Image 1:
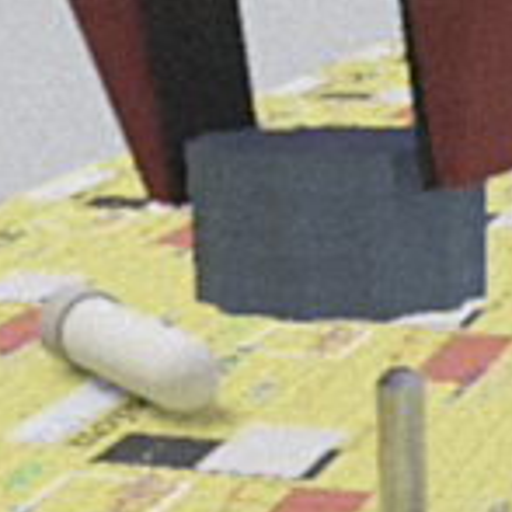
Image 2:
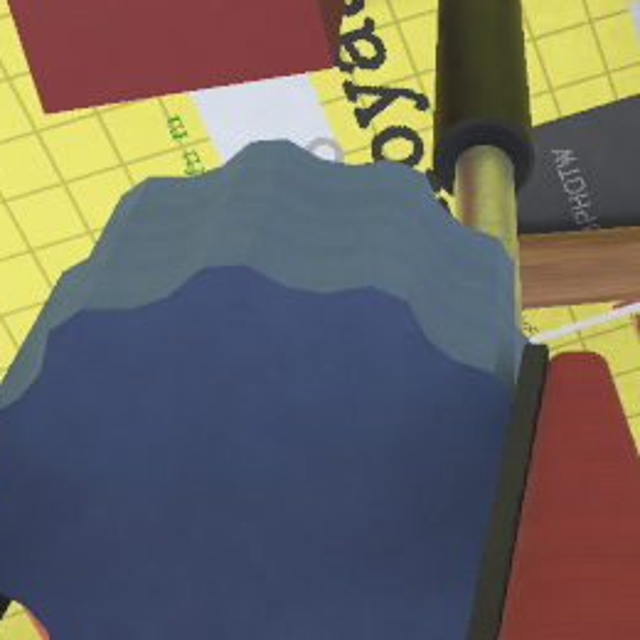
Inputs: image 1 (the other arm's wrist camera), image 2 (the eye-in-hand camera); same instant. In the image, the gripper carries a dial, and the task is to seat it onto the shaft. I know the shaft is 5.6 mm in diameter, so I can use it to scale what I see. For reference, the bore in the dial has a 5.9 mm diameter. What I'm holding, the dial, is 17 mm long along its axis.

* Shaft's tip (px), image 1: [399, 369]
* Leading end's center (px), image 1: [341, 295]
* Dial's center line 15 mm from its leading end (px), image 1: [337, 161]
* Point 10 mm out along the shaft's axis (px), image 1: [397, 278]
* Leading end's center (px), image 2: [297, 354]
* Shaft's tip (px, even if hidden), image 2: [489, 392]
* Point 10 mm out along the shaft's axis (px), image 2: [492, 477]
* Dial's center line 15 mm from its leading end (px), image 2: [266, 483]
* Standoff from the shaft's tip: 4.8 mm
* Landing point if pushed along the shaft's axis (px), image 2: [303, 315]
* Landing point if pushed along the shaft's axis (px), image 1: [342, 336]

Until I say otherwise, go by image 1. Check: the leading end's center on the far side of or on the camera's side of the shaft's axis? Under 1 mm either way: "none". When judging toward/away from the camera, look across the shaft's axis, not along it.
Far side

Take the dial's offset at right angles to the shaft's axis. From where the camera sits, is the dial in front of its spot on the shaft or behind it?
behind

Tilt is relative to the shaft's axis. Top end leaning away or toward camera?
away

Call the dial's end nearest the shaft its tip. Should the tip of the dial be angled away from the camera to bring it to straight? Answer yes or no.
yes

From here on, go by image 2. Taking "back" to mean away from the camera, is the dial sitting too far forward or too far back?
too far forward

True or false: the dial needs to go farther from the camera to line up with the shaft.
True

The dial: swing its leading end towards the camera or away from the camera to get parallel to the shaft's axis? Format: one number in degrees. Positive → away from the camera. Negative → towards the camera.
-3

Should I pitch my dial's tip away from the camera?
No.
